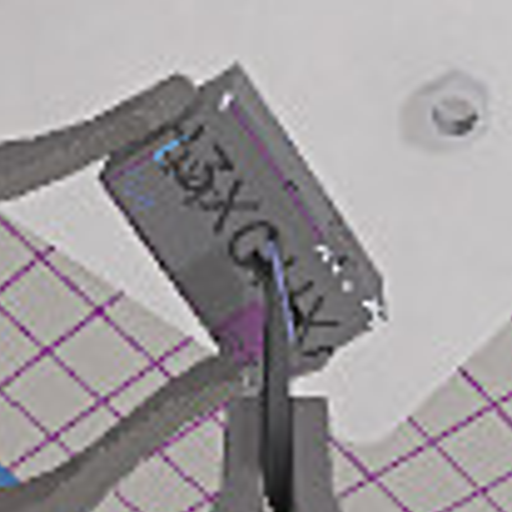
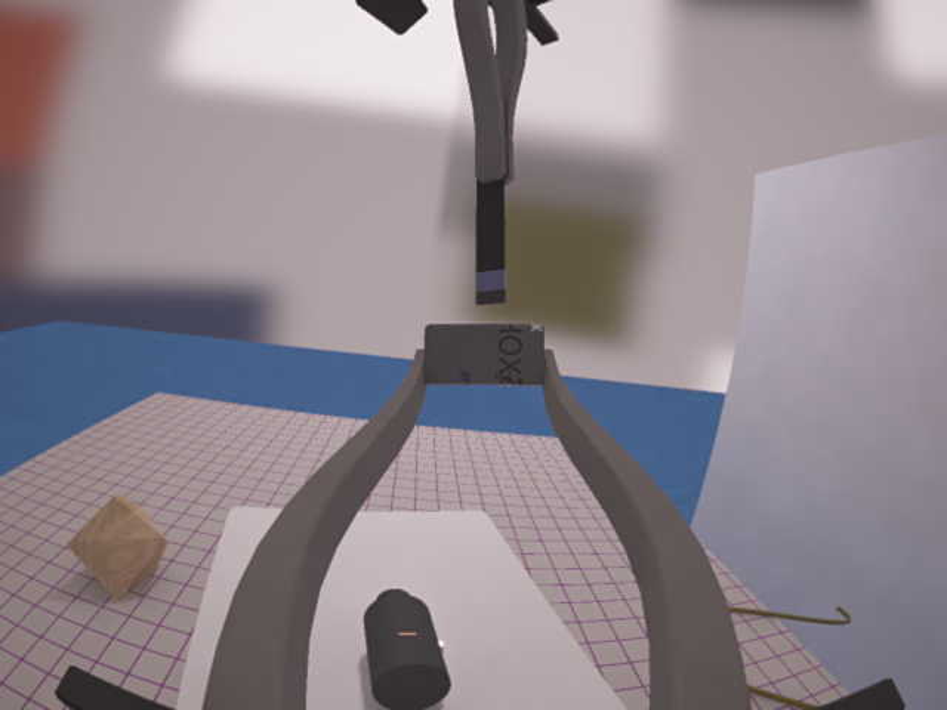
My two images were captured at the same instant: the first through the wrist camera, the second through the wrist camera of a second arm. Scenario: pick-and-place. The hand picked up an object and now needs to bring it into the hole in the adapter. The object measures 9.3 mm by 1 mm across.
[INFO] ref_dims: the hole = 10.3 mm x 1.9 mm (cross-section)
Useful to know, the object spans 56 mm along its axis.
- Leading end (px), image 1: (279, 270)
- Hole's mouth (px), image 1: (275, 291)
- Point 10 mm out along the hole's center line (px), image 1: (273, 324)
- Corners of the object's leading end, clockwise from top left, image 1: (266, 230), (275, 228), (292, 309), (283, 311)
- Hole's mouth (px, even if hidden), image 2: (504, 328)
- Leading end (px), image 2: (490, 304)
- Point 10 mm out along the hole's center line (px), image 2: (504, 294)
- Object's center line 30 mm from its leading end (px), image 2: (490, 210)
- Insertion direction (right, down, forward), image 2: [-0.01, 1.00, -0.07]
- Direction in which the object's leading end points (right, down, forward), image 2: [0.00, 1.00, -0.09]
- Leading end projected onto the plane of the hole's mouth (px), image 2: (490, 330)
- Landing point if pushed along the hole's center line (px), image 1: (280, 246)
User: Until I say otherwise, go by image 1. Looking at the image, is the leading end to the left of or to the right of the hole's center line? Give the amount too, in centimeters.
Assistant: Right, 0.03 cm
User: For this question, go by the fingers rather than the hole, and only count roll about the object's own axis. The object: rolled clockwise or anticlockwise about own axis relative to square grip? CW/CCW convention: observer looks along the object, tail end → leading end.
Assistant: Anticlockwise
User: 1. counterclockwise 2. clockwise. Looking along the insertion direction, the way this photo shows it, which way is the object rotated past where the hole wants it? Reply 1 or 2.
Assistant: 2
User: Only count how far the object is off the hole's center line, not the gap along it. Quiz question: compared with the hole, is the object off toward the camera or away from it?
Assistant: Toward it
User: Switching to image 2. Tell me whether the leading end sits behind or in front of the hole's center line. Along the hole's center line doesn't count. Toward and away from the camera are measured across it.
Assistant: Behind
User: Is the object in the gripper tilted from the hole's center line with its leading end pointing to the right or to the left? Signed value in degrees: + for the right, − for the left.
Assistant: 0
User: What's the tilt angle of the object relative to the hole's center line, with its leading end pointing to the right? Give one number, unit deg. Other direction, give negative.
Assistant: 0
